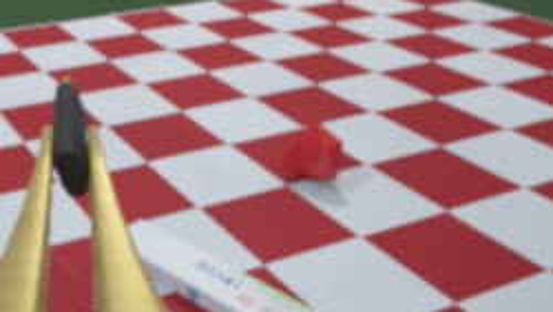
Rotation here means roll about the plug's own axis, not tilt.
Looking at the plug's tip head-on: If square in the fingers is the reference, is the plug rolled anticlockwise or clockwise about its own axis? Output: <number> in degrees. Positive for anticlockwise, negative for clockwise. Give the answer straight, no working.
-23
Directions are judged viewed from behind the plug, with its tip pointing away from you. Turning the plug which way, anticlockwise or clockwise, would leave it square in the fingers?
clockwise
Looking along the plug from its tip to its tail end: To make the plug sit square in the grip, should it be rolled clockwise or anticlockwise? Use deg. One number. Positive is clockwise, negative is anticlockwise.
-23
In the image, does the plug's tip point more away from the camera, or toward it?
away
